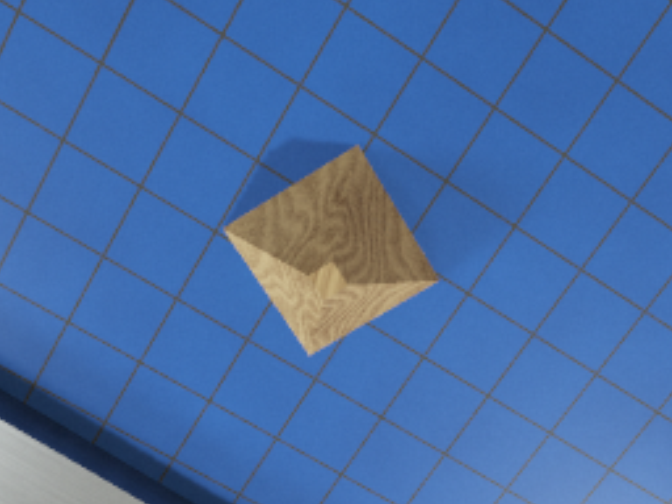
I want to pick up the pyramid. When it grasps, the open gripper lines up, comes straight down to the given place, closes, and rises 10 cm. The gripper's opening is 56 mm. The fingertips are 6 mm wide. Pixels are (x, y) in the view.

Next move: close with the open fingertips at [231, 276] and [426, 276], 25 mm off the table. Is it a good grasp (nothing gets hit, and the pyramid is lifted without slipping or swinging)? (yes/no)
no
